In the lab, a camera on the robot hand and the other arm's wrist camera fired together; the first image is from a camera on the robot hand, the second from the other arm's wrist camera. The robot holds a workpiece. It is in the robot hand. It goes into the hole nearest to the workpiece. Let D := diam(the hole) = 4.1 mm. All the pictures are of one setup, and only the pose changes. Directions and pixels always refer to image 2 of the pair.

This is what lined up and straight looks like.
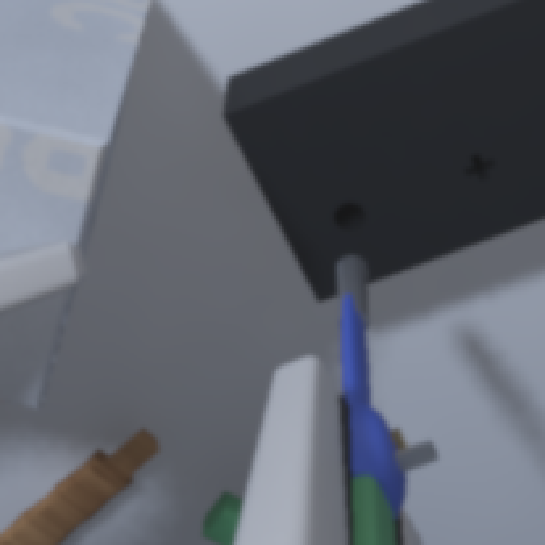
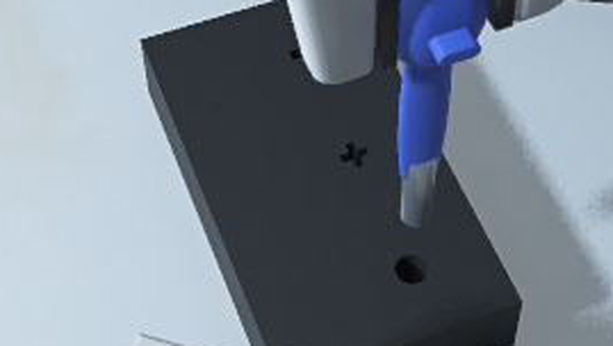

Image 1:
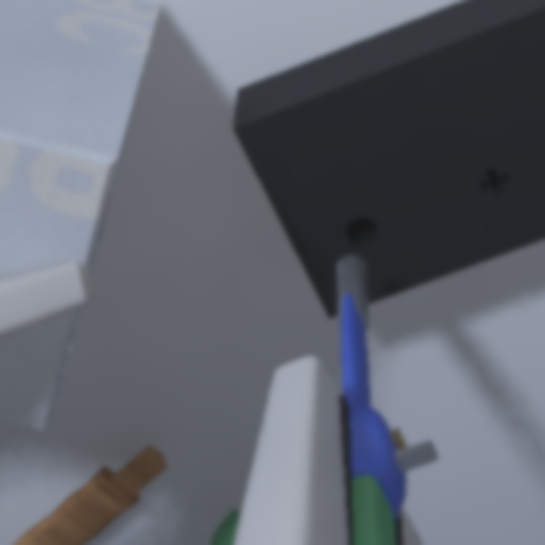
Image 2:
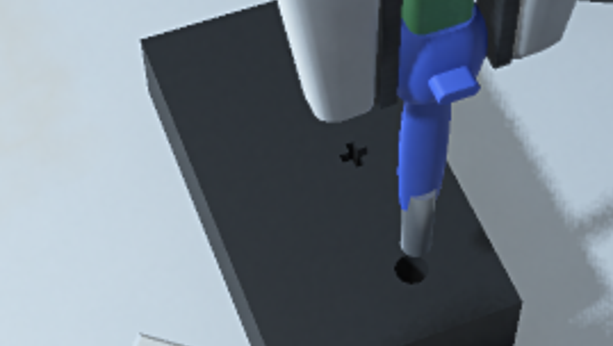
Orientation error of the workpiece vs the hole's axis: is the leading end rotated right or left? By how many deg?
0°
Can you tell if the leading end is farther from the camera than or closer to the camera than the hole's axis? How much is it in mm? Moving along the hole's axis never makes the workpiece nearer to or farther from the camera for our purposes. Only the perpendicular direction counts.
closer, 1.4 mm
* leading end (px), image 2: (415, 244)
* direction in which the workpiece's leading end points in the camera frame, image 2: [-0.03, 0.62, 0.78]

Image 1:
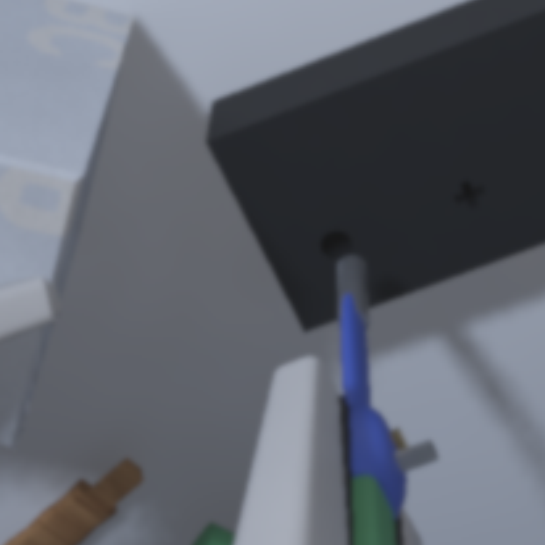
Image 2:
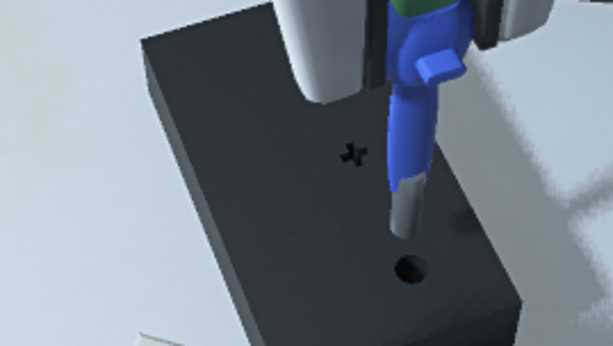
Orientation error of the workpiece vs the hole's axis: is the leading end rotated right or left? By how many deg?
0°
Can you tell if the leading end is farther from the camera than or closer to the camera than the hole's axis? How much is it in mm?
farther, 1.7 mm
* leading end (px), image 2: (405, 226)
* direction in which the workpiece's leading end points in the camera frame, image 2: [-0.03, 0.62, 0.78]

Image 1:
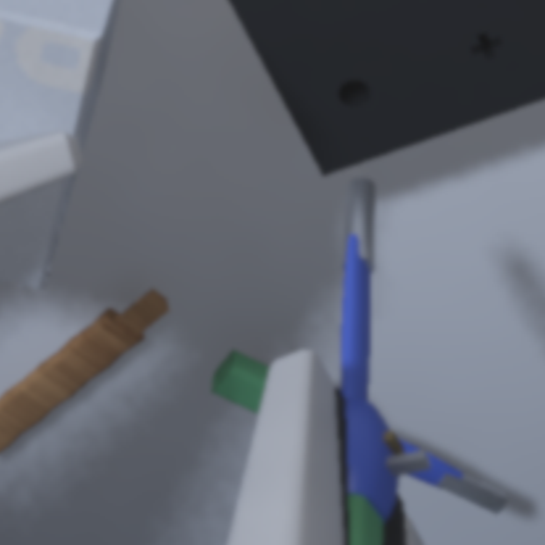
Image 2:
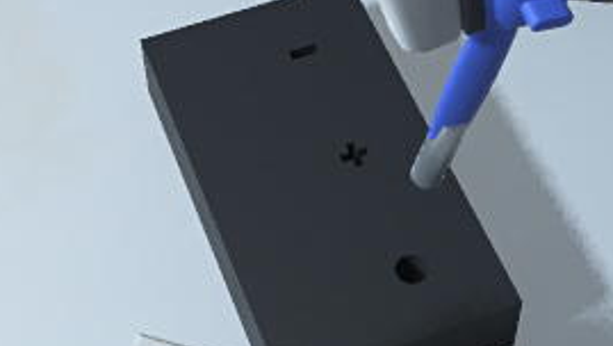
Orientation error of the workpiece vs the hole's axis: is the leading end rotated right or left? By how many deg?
left, 11°
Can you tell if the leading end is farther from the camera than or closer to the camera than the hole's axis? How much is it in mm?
farther, 0.8 mm
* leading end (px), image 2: (426, 176)
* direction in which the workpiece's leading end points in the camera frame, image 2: [-0.22, 0.58, 0.78]
